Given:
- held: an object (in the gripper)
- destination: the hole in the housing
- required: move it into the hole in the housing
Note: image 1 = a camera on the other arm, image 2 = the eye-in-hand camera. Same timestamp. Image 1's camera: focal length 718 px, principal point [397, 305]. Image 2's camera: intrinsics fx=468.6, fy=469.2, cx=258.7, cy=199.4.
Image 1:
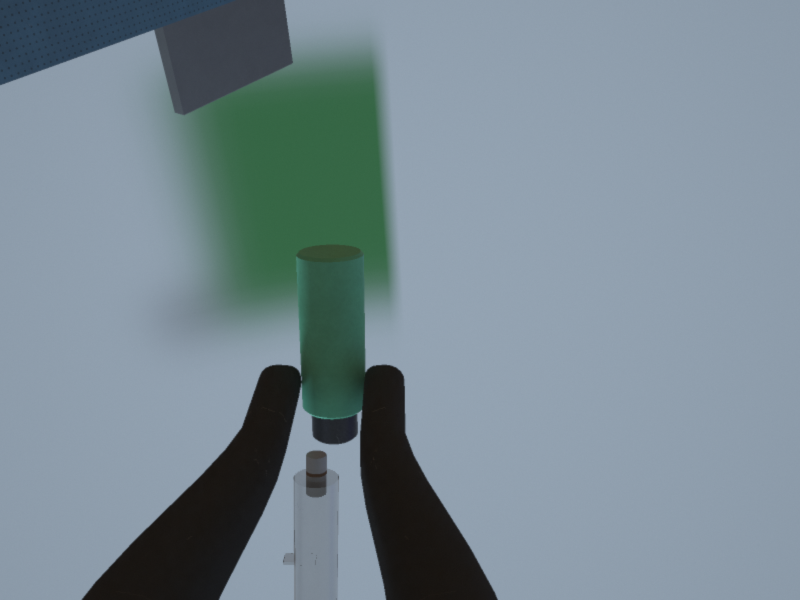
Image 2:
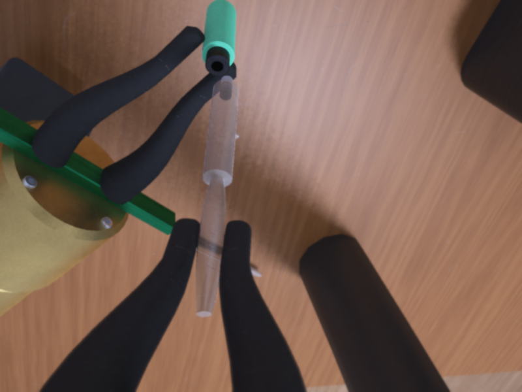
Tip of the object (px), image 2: [227, 79]
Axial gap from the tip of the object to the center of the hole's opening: 5 mm
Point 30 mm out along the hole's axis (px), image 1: [339, 577]
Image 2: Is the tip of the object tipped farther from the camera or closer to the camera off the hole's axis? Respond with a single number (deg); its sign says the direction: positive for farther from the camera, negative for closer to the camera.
-4
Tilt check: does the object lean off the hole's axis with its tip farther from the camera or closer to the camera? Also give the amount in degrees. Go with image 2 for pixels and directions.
Closer, 4°
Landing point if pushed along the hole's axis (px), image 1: [315, 431]
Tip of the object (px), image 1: [316, 454]
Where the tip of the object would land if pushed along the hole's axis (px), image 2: [227, 71]
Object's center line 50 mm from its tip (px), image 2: [214, 206]
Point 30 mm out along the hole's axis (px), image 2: [212, 128]
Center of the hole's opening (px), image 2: [217, 66]
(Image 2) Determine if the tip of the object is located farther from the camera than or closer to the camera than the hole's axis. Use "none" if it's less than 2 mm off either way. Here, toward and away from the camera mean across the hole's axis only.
none
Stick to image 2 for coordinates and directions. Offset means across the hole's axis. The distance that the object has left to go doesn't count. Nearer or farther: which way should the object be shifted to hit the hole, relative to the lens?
Nearer
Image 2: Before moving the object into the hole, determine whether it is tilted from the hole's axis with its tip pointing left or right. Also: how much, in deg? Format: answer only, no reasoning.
Right, 2°
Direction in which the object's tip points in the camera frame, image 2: [0.03, -0.82, 0.57]
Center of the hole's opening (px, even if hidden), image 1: [335, 434]
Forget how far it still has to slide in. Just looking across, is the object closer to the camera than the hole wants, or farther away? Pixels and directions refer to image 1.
farther away
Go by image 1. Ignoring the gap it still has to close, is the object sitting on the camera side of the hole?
No
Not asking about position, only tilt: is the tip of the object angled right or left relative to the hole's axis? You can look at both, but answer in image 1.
Right
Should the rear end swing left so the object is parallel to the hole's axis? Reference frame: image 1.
No
